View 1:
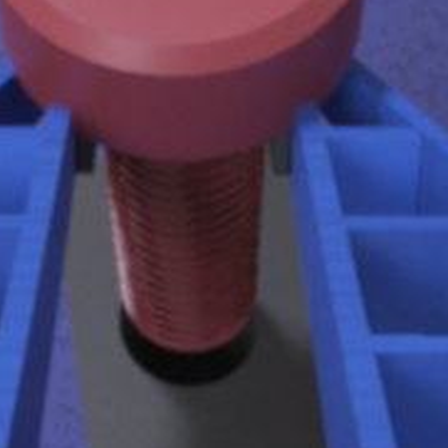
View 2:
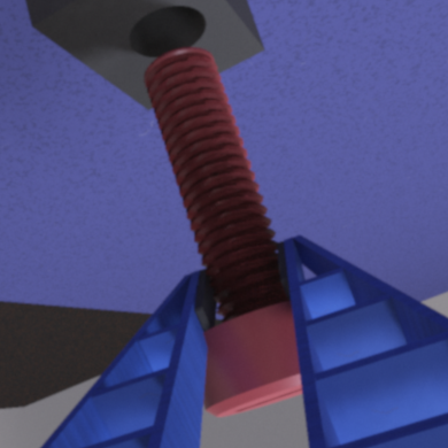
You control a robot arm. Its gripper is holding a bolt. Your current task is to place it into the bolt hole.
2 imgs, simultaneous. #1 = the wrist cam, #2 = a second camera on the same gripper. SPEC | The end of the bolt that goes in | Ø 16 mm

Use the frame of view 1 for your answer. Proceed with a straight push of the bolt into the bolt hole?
Yes. It's lined up and straight, so guide it straight in.
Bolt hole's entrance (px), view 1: [188, 319]
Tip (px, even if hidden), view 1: [189, 289]
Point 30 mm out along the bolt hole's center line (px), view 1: [188, 207]
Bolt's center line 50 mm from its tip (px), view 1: [181, 49]
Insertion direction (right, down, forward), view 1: [0.03, 0.54, 0.84]
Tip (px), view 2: [178, 68]
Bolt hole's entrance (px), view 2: [167, 32]
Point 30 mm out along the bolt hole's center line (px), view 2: [206, 155]
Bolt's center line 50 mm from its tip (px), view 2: [251, 288]
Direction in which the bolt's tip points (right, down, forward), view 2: [-0.30, -0.92, 0.26]
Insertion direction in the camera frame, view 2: [-0.28, -0.92, 0.28]
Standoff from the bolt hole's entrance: 9.1 mm
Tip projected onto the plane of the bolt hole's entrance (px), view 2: [167, 32]
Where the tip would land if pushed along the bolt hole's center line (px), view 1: [189, 319]
